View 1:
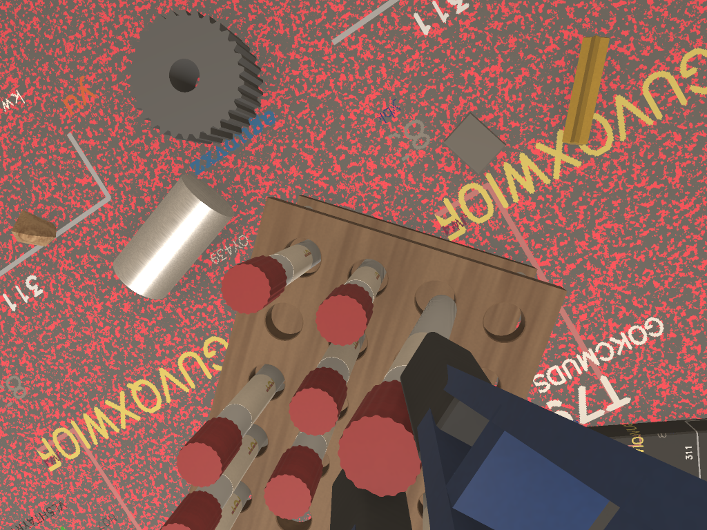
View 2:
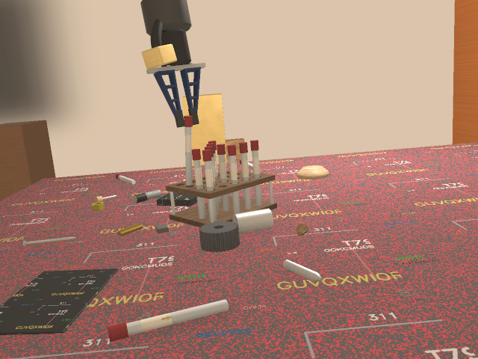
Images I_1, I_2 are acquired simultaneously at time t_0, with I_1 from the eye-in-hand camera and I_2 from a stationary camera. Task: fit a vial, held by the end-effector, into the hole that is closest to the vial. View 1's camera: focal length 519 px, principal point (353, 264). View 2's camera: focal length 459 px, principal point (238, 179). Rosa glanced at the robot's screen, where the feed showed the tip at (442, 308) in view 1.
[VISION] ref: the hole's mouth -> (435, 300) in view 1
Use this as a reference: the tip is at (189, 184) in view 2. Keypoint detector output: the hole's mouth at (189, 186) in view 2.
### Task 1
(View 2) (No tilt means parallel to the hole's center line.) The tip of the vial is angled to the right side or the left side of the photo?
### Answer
It is angled to the left side.
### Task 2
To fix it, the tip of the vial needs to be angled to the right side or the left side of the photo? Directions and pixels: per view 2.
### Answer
It needs to be angled to the right side.
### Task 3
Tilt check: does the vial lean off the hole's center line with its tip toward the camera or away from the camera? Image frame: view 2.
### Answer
away
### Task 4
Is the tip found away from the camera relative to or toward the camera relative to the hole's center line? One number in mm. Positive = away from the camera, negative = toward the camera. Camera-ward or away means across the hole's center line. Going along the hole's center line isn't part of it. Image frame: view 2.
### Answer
3
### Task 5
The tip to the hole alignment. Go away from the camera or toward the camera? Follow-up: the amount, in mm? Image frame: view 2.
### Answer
toward, 3 mm
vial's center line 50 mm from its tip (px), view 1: (423, 353)
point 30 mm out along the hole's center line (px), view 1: (437, 323)
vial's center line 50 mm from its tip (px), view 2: (188, 151)
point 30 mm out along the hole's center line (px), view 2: (187, 166)
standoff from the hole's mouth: 2 mm
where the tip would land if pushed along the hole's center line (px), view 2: (189, 185)
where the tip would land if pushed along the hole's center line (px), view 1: (441, 307)
